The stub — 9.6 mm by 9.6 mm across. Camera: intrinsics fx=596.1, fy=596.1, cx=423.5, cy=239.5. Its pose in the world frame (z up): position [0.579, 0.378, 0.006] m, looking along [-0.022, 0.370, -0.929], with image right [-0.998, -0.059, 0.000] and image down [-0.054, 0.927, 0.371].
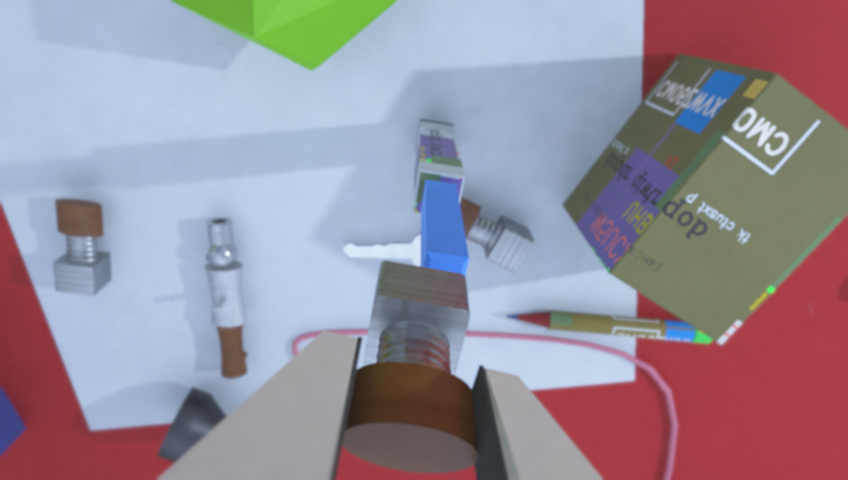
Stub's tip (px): [444, 275]
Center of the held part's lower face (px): [416, 303]
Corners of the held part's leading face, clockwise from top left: [380, 258], [467, 273], [449, 346], [368, 332]
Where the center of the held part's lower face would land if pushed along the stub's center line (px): [416, 286]
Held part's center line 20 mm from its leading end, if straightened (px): [415, 355]
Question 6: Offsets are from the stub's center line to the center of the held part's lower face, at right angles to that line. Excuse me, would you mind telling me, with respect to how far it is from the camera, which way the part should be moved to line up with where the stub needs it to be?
Nearer the camera
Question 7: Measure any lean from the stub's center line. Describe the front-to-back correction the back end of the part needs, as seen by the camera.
Leaning toward the camera
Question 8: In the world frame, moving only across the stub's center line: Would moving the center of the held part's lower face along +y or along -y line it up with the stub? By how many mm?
3 mm -y
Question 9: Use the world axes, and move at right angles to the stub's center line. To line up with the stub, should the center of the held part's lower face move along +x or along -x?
-x
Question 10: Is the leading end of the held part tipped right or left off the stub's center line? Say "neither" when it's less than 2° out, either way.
neither
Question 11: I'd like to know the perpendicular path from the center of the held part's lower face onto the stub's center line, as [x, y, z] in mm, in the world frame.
[-6.0, -3.0, 0.0]
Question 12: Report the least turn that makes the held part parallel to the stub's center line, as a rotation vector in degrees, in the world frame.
[2, -1, 0]
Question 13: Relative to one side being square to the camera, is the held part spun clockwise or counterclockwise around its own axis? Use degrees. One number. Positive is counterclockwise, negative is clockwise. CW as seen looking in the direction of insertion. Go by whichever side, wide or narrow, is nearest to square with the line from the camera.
-8
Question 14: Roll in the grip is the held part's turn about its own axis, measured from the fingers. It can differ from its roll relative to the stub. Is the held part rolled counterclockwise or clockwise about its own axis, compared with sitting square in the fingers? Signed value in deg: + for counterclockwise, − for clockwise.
4
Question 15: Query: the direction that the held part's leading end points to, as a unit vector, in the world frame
[-0.01, -0.04, -1.00]
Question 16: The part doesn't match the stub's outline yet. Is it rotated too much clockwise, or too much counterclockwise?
It's rotated too much clockwise.
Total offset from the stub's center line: 7 mm
